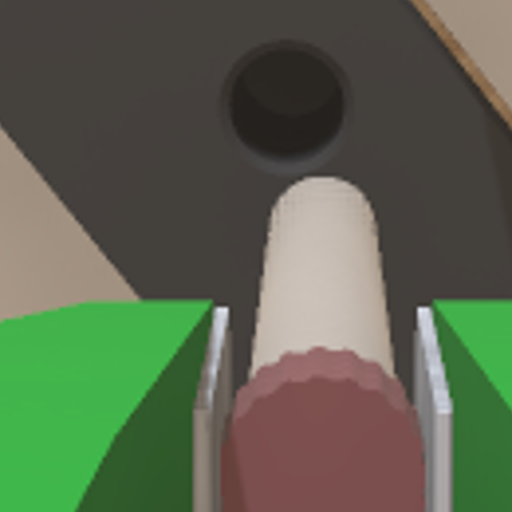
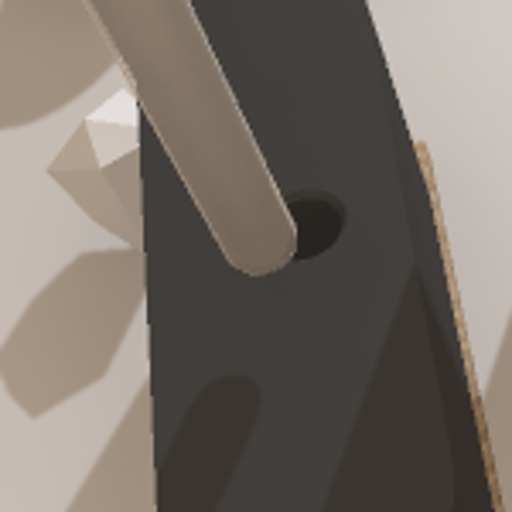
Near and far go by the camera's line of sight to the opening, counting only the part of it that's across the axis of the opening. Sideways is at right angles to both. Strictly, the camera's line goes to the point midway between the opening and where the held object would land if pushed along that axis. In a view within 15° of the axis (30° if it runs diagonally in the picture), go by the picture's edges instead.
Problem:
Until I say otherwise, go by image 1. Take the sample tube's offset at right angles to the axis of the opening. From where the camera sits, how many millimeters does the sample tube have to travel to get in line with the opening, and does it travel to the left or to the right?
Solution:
2.9 mm, to the left

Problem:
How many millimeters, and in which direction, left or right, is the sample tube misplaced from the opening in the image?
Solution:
2.9 mm, right

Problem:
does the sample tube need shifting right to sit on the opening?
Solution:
no

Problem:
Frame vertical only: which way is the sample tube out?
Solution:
Toward the bottom
